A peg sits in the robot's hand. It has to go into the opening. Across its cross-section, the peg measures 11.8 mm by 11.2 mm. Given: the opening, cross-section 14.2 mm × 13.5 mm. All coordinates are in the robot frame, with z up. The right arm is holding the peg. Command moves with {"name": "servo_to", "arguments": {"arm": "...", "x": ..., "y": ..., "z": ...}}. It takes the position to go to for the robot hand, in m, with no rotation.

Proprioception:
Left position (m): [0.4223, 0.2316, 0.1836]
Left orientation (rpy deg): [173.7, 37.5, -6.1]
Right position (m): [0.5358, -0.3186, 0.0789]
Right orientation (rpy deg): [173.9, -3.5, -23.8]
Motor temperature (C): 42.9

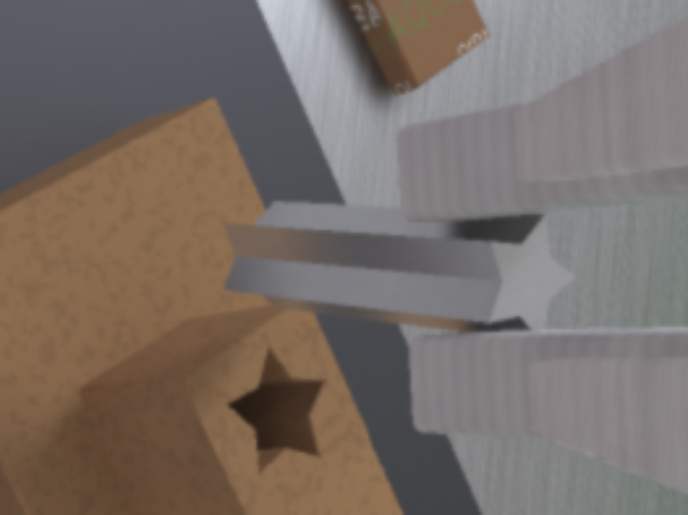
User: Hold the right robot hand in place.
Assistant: {"name": "servo_to", "arguments": {"arm": "right", "x": 0.5358, "y": -0.3186, "z": 0.0789}}
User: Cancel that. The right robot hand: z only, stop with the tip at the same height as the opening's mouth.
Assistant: {"name": "servo_to", "arguments": {"arm": "right", "x": 0.5358, "y": -0.3186, "z": 0.0760}}
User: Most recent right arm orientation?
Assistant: [173.9, -3.5, -23.8]
